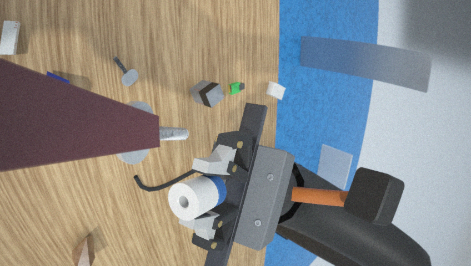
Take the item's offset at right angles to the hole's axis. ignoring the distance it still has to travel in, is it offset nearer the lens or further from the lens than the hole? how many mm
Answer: nearer the lens, 12.9 mm
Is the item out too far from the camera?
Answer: No
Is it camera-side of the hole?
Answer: Yes.
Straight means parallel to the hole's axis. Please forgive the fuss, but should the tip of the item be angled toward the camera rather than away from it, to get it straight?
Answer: Yes
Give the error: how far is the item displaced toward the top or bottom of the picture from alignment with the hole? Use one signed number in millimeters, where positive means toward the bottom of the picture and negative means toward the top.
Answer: -32.1 mm
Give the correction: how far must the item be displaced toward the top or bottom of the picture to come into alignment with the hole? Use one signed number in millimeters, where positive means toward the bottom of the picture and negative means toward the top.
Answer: +32.1 mm
